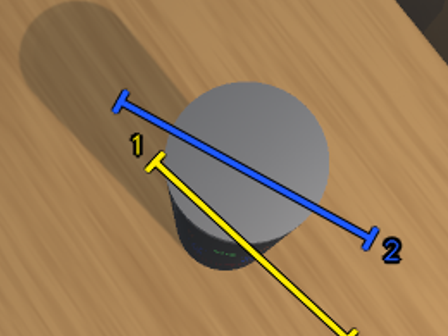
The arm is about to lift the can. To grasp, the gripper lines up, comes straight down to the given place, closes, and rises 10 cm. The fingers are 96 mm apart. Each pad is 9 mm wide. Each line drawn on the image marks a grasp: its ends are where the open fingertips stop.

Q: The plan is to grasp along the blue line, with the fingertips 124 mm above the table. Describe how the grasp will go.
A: It's held firmly, and lifts cleanly.
